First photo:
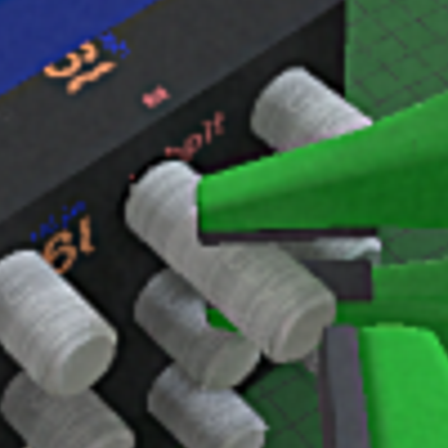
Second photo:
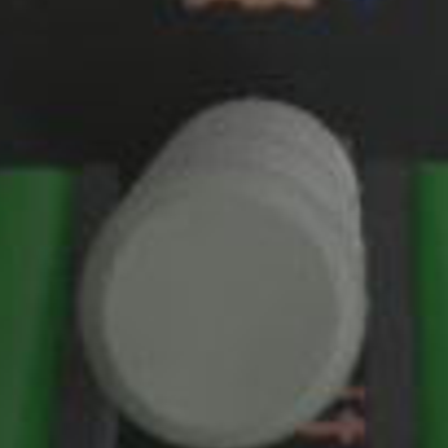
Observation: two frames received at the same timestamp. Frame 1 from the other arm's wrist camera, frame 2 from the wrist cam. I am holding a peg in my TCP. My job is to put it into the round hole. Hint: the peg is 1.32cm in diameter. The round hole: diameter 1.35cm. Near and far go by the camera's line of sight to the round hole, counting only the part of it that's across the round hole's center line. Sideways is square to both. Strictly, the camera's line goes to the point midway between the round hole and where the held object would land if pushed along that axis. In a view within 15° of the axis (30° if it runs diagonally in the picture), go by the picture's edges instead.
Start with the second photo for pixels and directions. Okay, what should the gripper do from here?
It's lined up and straight, so push it straight in.
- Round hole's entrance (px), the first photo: x=152, y=190
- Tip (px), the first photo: x=152, y=191
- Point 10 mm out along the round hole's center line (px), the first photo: x=192, y=227
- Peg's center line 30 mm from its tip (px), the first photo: x=280, y=306
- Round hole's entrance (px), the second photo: x=254, y=201
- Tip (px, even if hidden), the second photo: x=254, y=201
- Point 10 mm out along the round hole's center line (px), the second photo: x=247, y=225
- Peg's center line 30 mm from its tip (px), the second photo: x=228, y=287
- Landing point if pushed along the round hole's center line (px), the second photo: x=254, y=201
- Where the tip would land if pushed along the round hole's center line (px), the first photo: x=151, y=190
